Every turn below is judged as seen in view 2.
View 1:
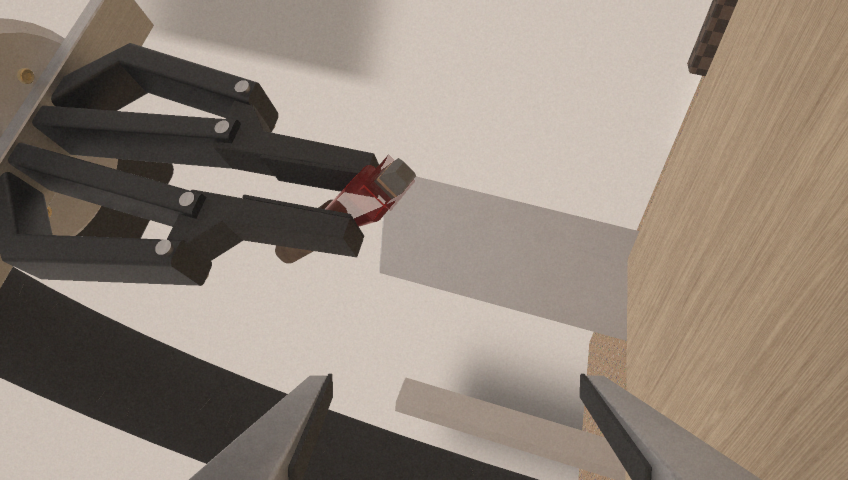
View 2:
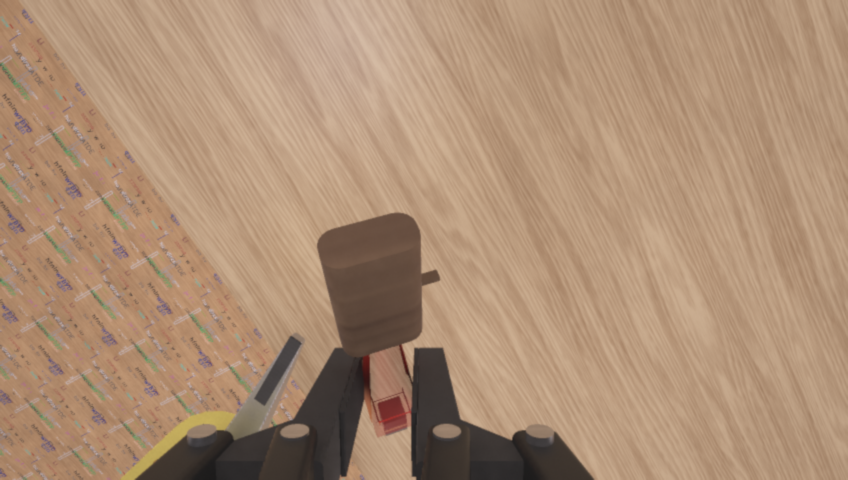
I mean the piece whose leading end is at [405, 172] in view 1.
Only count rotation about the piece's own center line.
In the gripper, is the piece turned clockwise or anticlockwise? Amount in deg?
Anticlockwise, 19 deg
